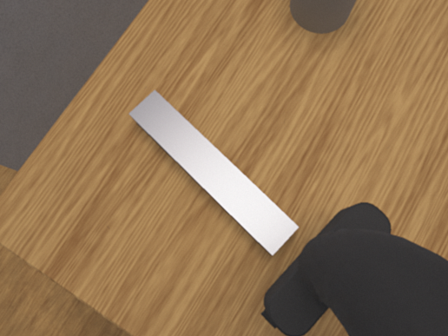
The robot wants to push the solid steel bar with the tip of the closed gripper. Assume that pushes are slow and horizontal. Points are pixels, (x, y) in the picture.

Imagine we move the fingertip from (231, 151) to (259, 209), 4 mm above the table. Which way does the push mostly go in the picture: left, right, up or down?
down

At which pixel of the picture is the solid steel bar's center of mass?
(211, 171)

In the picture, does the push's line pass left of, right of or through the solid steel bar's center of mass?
Right of it

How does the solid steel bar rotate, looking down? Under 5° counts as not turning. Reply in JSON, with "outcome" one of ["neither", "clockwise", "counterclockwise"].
{"outcome": "clockwise"}
